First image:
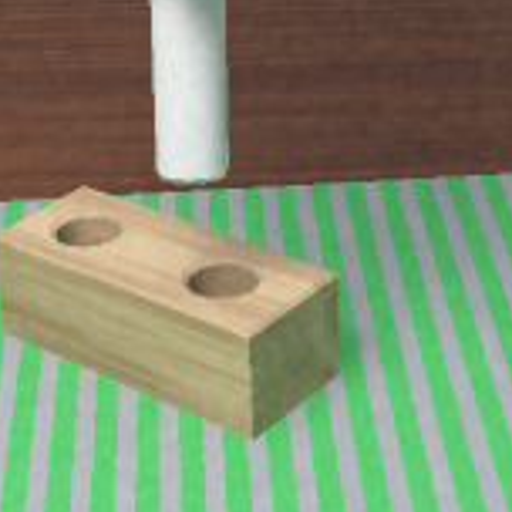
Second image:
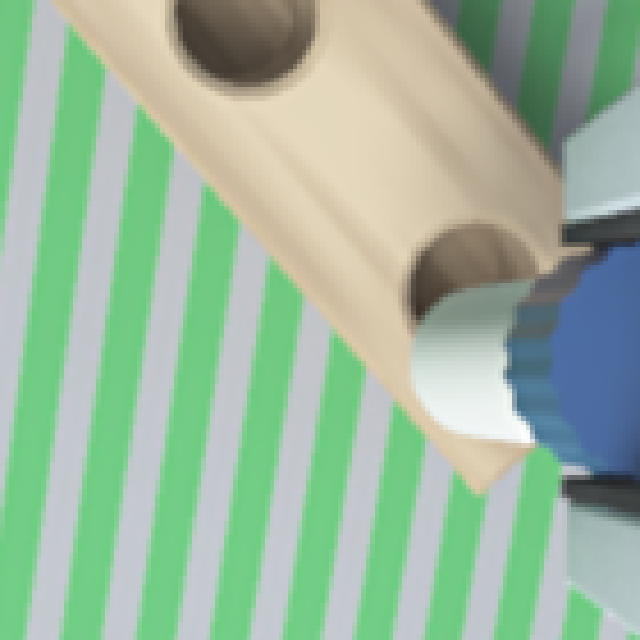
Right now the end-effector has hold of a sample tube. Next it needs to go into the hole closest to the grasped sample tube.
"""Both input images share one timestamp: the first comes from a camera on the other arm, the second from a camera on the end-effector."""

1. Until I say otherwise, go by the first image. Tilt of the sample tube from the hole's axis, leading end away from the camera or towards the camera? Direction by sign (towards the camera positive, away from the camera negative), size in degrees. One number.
11

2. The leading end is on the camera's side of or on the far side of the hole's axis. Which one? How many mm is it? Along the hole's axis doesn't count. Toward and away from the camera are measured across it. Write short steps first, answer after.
The first image: leading end at (193, 175), hole at (222, 277)
The second image: leading end at (479, 361), hole at (478, 292)
Let g be the gap along the axis, d the offset away from the first image's camera, and s the offset to the right in the first image
s ≈ -4.6 mm
In the first image it looks 19.1 mm out along the axis: 0.87 g + 0.5 d = 19.1
In the second image it looks 4.9 mm across the axis (down is positive): -0.89 d - 0.45 s = 4.9
Solving: g = 23.8 mm, d = -3.2 mm
Answer: Camera's side, 3.2 mm

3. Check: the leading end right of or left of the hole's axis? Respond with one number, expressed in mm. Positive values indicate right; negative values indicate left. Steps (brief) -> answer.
Leading end at (193, 175), hole at (222, 277)
Gap along the axis ≈ 24.0 mm
Pushed straight in, it lands at (199, 287)
Its miss has a component of 24.1 px left
Scale that way ≈ 5.18 px/mm
Offset = 24.1 / 5.18 = 4.7 mm
Answer: -4.7

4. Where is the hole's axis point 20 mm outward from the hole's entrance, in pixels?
(218, 185)

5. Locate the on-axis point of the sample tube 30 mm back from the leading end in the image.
(188, 11)

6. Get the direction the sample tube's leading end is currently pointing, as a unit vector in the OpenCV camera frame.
[0.04, 0.93, 0.36]

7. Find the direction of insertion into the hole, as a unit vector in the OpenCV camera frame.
[0.06, 0.84, 0.54]

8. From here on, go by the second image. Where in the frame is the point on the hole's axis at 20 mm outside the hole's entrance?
(525, 326)

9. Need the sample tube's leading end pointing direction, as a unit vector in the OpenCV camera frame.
[-0.28, 0.00, 0.96]

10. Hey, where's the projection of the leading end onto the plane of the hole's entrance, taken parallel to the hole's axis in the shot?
(428, 316)

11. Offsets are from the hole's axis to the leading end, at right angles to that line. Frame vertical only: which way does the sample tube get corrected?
Toward the top

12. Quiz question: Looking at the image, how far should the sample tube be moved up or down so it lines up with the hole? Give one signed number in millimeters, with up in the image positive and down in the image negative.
+2.3 mm
